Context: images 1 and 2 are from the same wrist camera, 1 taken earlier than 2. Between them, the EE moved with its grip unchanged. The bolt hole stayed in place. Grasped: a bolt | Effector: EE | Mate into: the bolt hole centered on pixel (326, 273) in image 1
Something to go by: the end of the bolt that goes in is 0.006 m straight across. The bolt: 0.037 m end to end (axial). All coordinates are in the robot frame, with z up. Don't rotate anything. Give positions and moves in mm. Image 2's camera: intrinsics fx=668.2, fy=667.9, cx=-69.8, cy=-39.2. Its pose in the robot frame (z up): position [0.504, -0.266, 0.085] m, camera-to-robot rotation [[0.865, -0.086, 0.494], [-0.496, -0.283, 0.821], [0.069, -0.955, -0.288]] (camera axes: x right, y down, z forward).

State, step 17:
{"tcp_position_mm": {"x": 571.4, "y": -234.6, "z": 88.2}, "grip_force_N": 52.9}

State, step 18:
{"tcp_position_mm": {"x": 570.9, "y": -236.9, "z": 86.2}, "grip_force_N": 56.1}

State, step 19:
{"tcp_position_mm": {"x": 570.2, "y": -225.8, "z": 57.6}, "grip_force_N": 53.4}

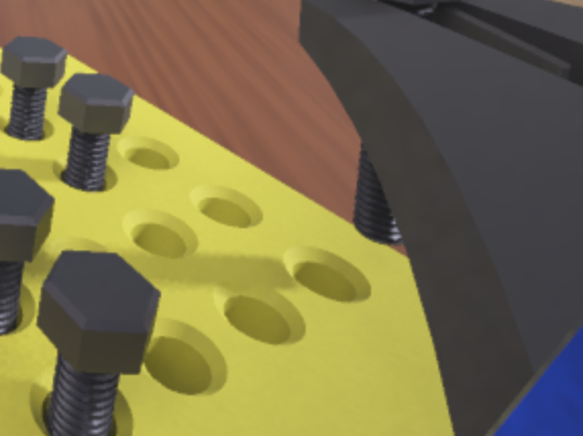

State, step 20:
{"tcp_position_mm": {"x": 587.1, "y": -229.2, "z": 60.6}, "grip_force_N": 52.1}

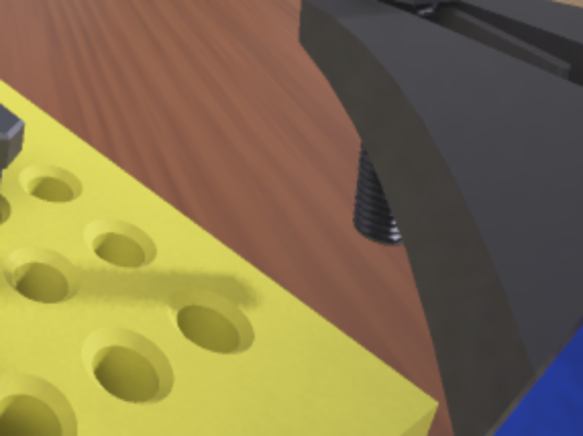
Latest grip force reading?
52.1 N
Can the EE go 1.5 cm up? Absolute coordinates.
{"x": 587.1, "y": -229.2, "z": 75.6}
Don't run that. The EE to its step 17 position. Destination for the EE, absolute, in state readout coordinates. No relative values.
{"x": 571.4, "y": -234.6, "z": 88.2}
